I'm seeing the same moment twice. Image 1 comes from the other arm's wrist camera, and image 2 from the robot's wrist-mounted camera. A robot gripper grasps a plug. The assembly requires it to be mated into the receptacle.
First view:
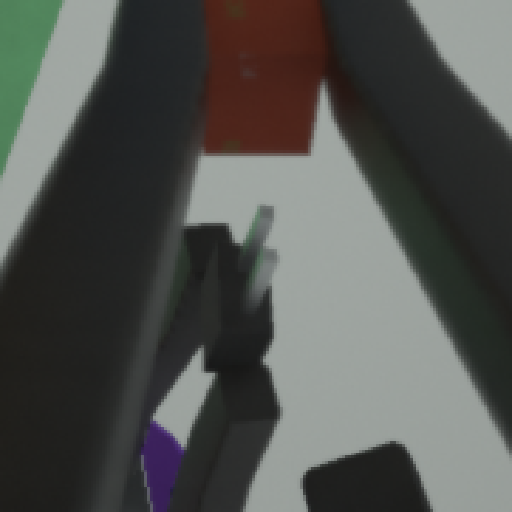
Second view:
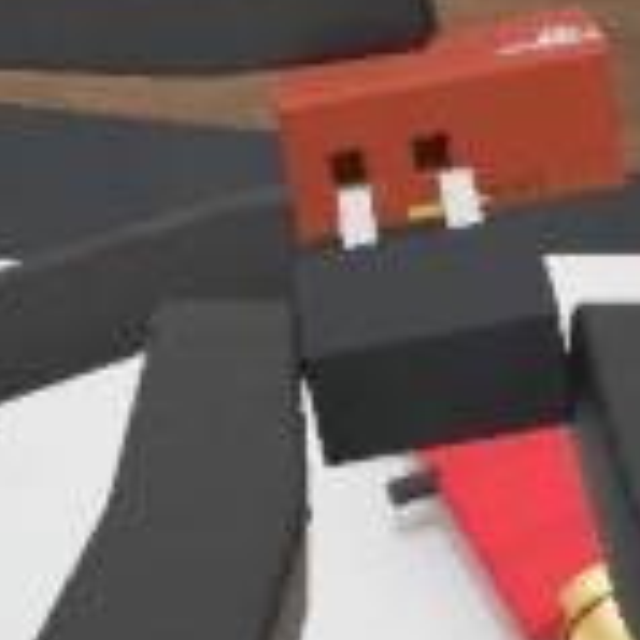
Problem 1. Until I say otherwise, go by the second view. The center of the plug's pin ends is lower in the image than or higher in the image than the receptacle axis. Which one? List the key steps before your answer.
Tip at [406, 195], receptacle at [389, 162]
Gap along the axis ≈ 31.8 mm
Pushed straight in, it lands at [390, 104]
Its miss has a component of 57.9 px toward the top of the picture
Scale that way ≈ 10.49 px/mm
Offset = 57.9 / 10.49 = 5.5 mm
Answer: Higher
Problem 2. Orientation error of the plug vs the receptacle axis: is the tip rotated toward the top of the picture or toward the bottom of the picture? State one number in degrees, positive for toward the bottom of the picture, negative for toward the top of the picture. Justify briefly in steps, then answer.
Tip at [406, 195]
20 mm back along its center line: [427, 317]
If it were straight, that would be at [419, 271]
The difference has a component of 47.6 px toward the bottom of the picture
At about 13.79 px/mm, that's 47.6 / 13.79 = 3.5 mm
Its back end leans asin(3.5 / 20) = 10° that way, so its tip points toward the top of the picture
Answer: -10
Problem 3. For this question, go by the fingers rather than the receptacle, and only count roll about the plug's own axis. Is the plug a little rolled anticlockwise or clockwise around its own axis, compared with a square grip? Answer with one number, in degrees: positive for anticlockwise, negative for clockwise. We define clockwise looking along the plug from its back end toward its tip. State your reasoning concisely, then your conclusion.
Across its tip, its midline runs from [341, 207] to [471, 182]
Square in the fingers, that would run from [340, 195] to [472, 194]
So it's rolled about 12° anticlockwise
Answer: 12
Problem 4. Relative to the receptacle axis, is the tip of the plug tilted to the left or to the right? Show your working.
Tip at [406, 195]
20 mm back along its center line: [427, 317]
If it were straight, that would be at [419, 271]
The difference has a component of 9.6 px to the right
At about 14.41 px/mm, that's 9.6 / 14.41 = 0.7 mm
Its back end leans asin(0.7 / 20) = 2° that way, so its tip points to the left
Answer: Left
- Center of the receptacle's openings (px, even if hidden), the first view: [247, 103]
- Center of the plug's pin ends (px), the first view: [268, 233]
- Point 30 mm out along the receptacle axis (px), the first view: [235, 231]
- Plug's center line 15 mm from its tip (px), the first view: [246, 284]
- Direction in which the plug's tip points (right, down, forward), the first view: [0.18, -0.71, -0.68]
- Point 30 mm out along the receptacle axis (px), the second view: [403, 256]
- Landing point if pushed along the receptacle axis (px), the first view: [286, 97]
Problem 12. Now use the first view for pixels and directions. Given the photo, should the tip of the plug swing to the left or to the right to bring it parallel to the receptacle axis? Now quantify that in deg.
10 degrees left
